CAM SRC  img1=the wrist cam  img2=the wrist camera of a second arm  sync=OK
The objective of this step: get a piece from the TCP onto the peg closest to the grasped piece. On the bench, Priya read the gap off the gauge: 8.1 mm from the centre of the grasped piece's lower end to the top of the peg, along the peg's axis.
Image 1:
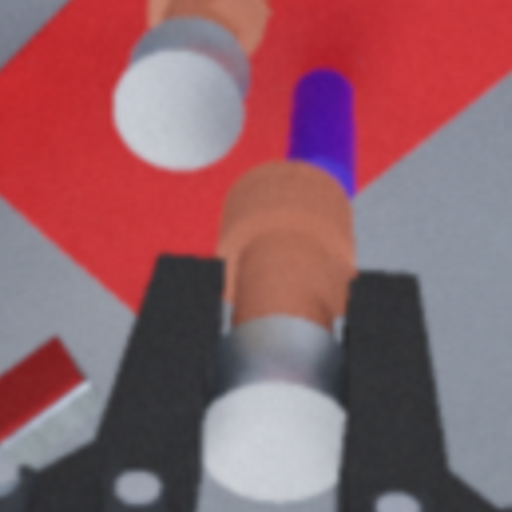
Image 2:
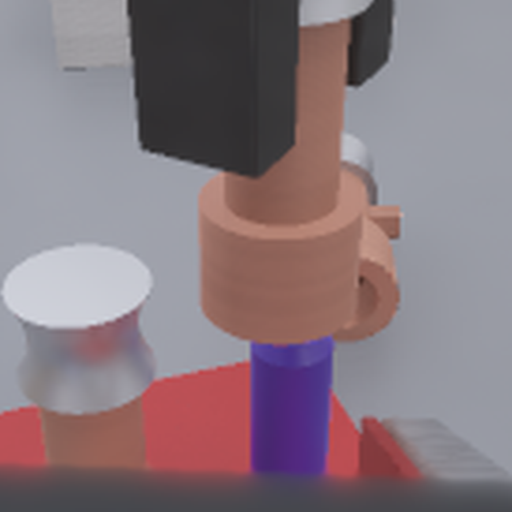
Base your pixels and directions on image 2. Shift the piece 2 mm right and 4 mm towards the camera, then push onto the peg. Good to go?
No. That move goes the wrong way. Shift the piece 2 mm right and 4 mm away from the camera. Then slide it straight on.
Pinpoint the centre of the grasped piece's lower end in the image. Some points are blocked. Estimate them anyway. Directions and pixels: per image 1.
(287, 217)
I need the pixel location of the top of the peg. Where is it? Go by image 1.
(318, 194)
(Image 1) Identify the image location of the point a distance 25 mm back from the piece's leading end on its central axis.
(283, 304)
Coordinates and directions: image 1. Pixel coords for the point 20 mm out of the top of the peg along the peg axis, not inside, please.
(315, 258)
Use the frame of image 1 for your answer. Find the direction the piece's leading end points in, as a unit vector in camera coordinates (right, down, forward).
[0.03, -0.48, 0.88]
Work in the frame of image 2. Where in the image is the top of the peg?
(292, 331)
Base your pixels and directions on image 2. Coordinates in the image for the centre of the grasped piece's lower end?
(277, 301)
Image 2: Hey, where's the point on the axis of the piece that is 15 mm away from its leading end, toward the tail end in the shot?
(280, 203)
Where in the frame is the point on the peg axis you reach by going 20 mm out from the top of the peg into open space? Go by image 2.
(295, 208)
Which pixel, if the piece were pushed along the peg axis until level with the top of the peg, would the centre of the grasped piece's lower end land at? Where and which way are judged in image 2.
(277, 348)
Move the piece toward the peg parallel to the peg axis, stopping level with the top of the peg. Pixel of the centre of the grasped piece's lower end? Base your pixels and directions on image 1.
(289, 192)
